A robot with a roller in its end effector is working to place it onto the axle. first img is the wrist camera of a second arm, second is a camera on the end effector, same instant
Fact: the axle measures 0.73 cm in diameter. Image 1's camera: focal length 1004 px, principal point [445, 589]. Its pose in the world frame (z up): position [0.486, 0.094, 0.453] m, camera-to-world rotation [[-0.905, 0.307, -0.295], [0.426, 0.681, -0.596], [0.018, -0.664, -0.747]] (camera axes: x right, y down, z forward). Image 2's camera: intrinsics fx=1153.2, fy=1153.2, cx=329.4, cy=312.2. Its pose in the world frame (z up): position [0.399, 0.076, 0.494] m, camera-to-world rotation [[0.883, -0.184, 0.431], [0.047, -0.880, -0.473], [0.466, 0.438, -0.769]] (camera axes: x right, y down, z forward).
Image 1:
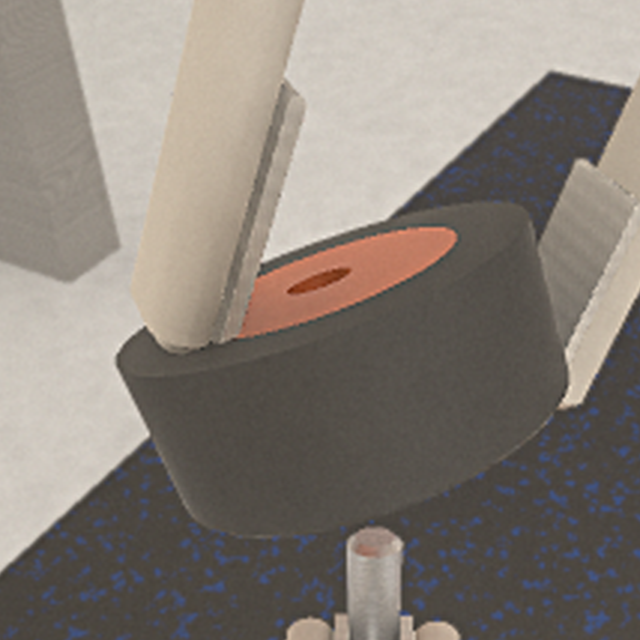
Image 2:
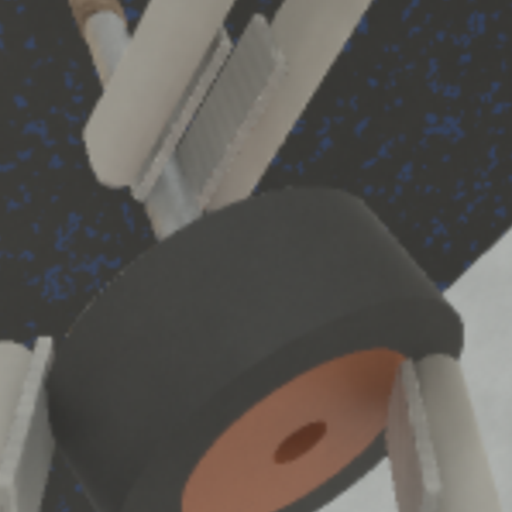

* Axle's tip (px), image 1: [374, 536]
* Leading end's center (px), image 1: [376, 433]
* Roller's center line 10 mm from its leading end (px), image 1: [348, 359]
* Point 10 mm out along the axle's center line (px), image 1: [375, 470]
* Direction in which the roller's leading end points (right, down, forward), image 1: [0.30, 0.82, 0.50]
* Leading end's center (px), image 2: [218, 328]
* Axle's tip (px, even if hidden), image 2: [191, 257]
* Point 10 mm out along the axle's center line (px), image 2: [208, 303]
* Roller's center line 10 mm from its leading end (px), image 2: [258, 384]
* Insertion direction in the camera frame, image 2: [-0.32, -0.64, 0.70]
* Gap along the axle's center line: 15.2 mm
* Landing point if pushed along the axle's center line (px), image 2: [191, 257]
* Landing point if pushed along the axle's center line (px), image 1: [374, 537]

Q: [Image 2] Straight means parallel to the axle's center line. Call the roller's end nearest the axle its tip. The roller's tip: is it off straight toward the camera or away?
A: Toward, by 16.1°.

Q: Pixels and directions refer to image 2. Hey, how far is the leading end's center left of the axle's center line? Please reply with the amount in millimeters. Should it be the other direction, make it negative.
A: -0.1

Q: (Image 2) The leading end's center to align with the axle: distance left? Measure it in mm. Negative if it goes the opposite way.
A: 0.1
